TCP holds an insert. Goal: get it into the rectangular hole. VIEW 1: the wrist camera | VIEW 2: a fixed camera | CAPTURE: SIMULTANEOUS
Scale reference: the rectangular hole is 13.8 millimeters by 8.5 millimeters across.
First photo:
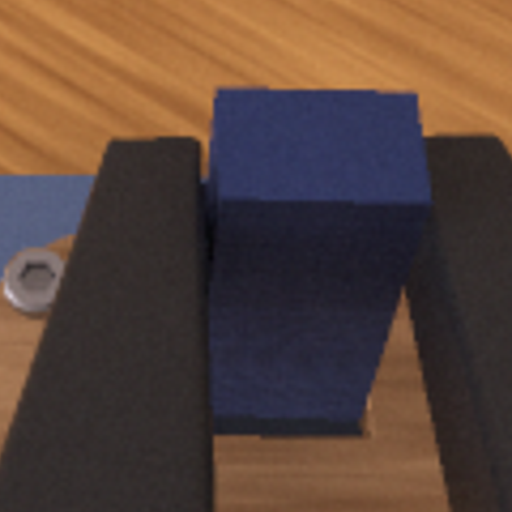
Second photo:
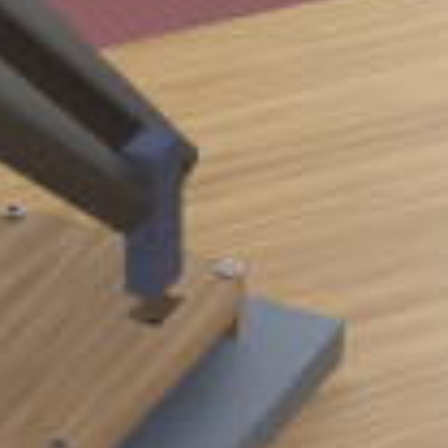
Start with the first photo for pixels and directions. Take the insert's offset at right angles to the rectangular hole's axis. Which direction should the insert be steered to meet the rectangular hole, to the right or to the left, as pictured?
It should be steered to the right.

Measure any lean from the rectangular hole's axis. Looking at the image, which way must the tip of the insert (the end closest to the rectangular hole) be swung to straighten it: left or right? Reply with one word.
right

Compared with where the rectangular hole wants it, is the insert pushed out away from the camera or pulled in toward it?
Pulled in
